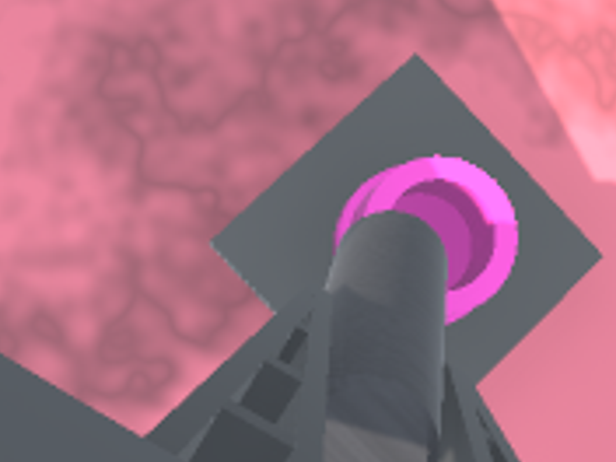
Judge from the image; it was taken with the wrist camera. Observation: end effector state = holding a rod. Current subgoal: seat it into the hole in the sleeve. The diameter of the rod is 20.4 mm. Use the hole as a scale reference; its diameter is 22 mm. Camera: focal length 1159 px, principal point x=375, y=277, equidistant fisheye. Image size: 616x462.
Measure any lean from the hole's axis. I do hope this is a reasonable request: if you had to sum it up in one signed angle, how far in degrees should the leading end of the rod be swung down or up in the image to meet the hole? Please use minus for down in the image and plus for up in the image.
-26°
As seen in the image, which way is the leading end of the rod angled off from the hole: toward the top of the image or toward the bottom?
top
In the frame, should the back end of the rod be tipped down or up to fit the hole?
up
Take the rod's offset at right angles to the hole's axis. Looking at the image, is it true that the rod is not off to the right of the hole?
Yes
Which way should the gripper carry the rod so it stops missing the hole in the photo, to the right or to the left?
It should carry it to the right.
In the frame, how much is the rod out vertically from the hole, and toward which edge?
6 mm, toward the bottom edge
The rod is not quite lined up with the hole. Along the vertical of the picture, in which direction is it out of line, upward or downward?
Downward
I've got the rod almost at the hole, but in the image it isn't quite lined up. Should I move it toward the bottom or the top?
top
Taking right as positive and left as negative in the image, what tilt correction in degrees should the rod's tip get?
-13°
